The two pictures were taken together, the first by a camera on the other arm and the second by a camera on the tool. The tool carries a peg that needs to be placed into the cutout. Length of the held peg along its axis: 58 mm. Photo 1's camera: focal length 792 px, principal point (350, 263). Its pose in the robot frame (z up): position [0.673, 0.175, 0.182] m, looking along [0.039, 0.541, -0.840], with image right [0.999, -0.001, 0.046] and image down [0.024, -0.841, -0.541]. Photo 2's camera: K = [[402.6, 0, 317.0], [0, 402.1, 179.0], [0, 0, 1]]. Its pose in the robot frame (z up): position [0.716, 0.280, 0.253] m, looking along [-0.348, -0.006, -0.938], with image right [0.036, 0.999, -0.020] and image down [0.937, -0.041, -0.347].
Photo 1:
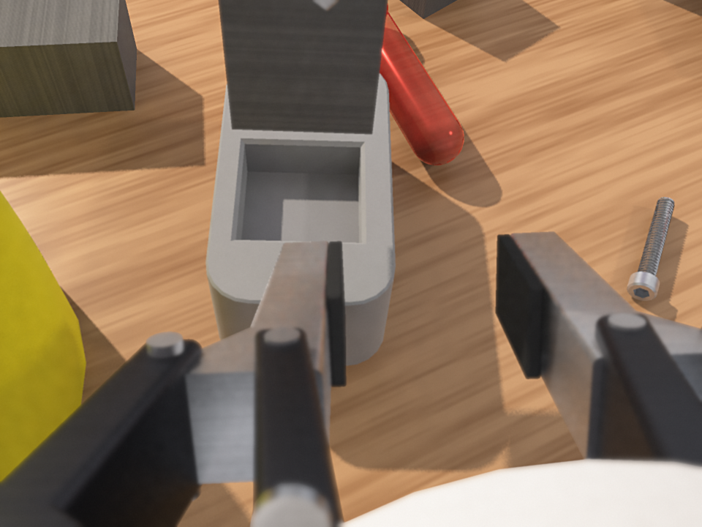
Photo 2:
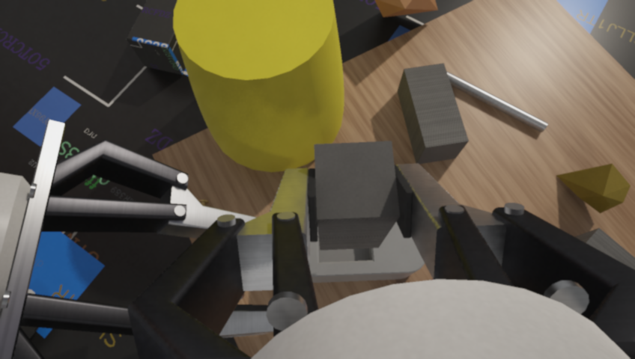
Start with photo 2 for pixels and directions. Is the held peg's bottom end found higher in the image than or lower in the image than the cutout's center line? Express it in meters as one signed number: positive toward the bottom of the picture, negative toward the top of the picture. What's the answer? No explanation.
0.001

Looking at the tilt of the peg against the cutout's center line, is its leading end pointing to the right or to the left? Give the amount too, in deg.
0.2° right

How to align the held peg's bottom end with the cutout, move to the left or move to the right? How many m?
0.000 m

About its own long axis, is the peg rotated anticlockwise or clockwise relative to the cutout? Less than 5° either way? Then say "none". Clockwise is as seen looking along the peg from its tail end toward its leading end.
none
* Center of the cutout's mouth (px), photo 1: (300, 189)
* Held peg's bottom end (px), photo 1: (304, 81)
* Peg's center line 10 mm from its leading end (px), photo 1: (304, 43)
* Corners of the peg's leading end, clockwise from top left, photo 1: (242, 32), (370, 38), (372, 134), (231, 129)
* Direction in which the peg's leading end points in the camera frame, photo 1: [-0.06, 0.54, 0.84]
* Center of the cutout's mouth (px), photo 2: (344, 234)
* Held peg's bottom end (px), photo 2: (347, 220)
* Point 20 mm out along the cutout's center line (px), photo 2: (345, 226)
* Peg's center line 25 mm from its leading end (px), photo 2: (350, 206)
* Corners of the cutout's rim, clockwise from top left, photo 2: (317, 210), (368, 208), (372, 259), (319, 262)
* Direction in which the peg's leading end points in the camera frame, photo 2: [0.02, 0.34, 0.94]
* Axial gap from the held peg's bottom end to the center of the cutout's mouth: 0.035 m
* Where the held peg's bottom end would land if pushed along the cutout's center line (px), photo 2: (344, 236)
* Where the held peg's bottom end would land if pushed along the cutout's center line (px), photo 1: (304, 188)
